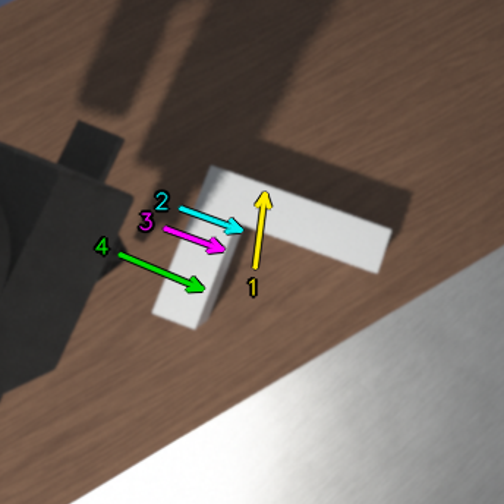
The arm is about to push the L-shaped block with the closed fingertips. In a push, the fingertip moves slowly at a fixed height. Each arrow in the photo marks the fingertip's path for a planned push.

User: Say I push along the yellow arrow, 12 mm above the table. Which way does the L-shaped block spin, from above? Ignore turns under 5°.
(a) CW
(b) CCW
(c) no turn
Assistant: c
